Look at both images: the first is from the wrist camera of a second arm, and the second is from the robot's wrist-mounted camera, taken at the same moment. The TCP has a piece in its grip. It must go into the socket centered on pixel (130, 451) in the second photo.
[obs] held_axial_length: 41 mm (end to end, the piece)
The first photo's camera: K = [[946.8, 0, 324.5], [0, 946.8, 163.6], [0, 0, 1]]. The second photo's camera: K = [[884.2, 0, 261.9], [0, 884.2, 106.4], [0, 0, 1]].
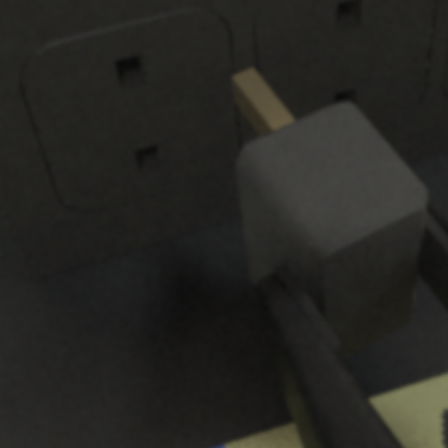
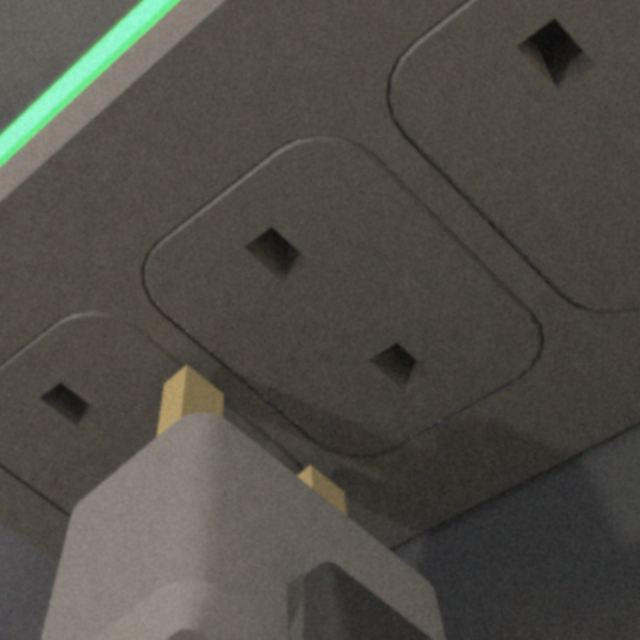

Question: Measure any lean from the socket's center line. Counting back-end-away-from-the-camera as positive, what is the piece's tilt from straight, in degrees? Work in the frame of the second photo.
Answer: -8.0 degrees

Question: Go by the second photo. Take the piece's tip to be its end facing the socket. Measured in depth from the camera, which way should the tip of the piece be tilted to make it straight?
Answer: Toward the camera

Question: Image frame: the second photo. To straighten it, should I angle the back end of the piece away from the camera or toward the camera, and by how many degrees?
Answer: Away from the camera, 8.0 degrees

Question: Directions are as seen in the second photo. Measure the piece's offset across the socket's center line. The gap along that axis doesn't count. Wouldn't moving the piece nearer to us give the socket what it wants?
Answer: No

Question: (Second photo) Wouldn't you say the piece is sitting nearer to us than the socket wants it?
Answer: Yes

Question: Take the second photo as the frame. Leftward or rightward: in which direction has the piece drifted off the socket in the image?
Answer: Rightward

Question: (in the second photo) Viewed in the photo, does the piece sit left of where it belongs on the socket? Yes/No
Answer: No

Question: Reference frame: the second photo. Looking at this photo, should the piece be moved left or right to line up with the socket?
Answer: It should be moved left.

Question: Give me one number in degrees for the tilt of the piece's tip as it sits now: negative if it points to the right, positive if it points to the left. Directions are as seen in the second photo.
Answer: +4.9°

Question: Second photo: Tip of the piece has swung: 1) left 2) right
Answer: 1
